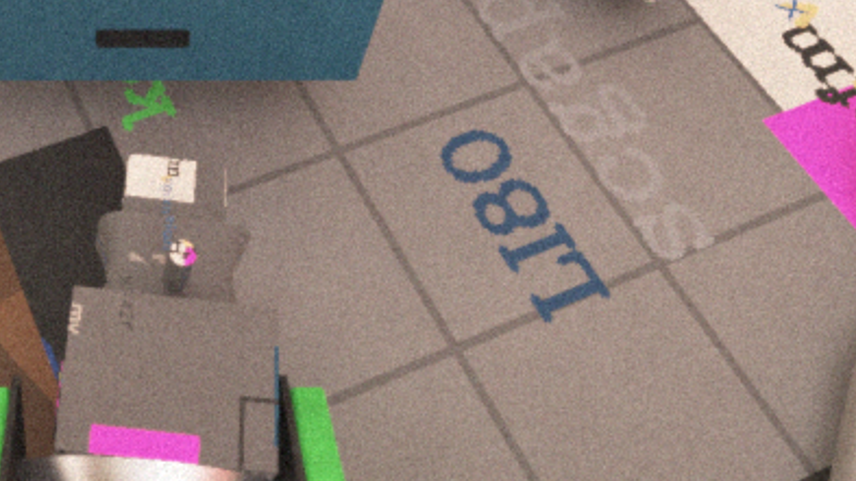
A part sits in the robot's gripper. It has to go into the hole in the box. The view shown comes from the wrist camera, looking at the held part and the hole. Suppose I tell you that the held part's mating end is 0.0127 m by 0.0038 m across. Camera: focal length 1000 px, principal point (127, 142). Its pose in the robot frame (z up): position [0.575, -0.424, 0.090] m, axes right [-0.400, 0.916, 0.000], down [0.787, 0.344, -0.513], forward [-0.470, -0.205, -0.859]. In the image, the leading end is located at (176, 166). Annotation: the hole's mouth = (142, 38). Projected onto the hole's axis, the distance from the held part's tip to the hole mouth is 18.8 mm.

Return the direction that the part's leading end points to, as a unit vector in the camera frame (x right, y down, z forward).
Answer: [0.08, -0.85, 0.51]
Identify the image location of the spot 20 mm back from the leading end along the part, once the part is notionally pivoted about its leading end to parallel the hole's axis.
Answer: (180, 312)
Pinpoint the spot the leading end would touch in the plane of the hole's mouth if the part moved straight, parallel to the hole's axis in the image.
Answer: (173, 48)
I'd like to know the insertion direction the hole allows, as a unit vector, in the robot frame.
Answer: [-0.92, -0.40, 0.00]
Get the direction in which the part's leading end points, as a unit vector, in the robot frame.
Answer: [-0.95, -0.32, 0.00]
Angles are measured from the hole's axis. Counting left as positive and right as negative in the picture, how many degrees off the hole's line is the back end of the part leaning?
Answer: 4.8°
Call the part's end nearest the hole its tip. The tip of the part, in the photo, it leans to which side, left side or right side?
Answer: right
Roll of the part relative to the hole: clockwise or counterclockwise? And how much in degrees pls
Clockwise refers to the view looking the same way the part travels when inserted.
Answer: 5.2 degrees clockwise
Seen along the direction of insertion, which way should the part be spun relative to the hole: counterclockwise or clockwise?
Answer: It should be spun counterclockwise.
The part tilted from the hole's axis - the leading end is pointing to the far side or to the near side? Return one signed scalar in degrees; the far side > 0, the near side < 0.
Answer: +0.4
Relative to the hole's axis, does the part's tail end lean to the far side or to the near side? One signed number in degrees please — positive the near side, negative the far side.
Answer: +0.4
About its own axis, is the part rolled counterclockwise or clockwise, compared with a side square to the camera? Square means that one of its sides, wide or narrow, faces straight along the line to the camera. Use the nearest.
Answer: Clockwise
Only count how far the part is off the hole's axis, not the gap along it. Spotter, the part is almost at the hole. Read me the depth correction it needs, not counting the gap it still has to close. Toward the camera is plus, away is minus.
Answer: +2 mm
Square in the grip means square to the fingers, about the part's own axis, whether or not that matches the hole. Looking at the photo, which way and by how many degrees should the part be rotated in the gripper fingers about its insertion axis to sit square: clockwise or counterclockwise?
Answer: counterclockwise, 5.2°
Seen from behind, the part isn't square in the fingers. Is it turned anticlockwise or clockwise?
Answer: clockwise
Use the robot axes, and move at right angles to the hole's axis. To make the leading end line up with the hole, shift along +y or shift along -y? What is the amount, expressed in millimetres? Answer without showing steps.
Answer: 4 mm -y
